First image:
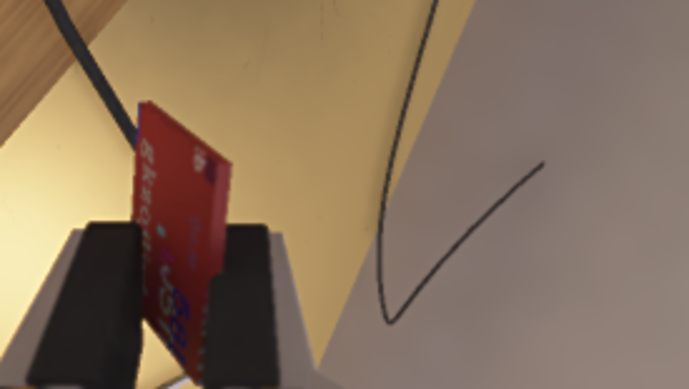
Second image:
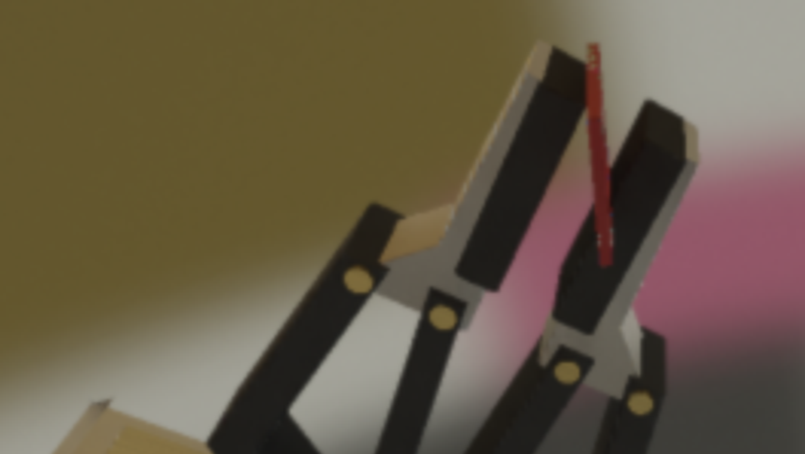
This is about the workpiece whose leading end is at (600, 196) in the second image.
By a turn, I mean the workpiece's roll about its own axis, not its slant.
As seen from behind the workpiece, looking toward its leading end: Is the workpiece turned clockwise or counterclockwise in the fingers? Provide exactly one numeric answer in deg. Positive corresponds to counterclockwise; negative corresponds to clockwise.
-30
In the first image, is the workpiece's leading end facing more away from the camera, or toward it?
Toward
